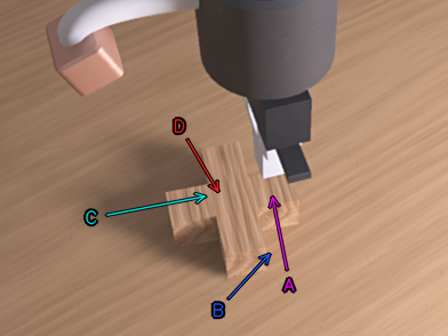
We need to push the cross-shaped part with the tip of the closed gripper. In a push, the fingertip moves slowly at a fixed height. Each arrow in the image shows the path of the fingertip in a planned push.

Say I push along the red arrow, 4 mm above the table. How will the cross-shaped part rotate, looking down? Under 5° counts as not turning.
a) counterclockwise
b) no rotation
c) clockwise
b
